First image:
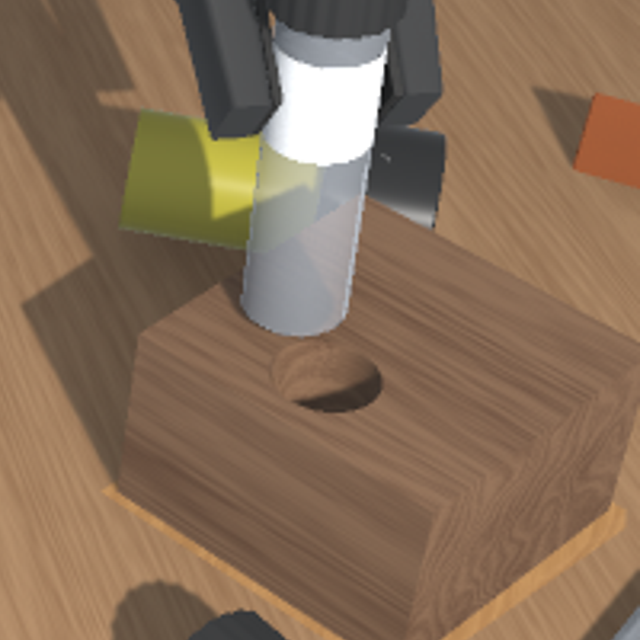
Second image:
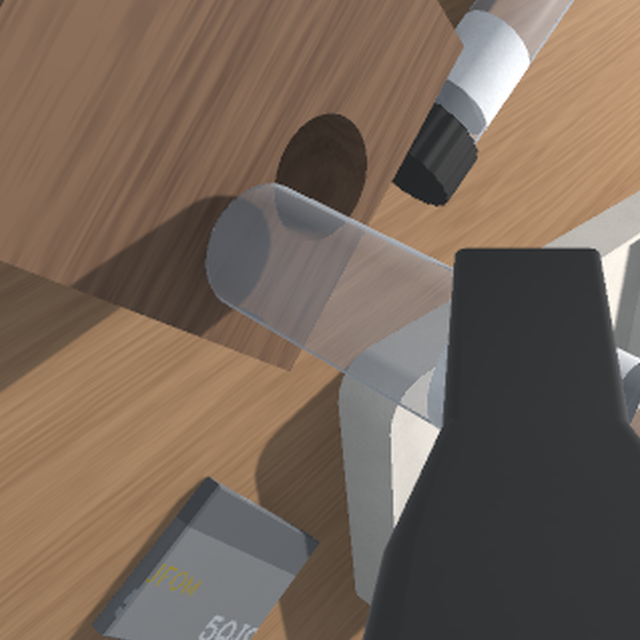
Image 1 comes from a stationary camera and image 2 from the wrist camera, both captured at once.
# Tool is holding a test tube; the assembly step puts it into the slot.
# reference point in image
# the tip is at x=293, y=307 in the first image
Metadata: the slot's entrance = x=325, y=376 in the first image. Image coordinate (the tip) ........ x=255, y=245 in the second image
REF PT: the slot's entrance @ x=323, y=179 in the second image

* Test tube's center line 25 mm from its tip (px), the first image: x=309, y=195
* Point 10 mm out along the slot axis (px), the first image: x=333, y=332
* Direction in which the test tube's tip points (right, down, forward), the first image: [0.05, 0.76, 0.65]
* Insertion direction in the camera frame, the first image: [0.01, 0.76, 0.65]
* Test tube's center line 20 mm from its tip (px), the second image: x=361, y=302
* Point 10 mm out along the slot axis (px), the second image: x=372, y=200
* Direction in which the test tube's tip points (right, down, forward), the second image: [-0.82, -0.45, 0.35]
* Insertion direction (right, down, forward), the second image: [-0.82, -0.43, 0.38]
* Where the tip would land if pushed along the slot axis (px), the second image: x=243, y=239
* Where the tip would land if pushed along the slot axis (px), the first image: x=292, y=318
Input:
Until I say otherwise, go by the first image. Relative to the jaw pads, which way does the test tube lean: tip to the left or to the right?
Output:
Right
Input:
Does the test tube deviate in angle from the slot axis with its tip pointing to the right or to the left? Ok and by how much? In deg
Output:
Right, 2 degrees
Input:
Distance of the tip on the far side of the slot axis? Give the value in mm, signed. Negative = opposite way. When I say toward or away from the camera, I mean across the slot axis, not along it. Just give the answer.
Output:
15.1
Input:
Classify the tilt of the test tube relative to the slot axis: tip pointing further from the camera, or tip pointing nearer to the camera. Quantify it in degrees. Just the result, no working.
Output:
Further, 1 degree
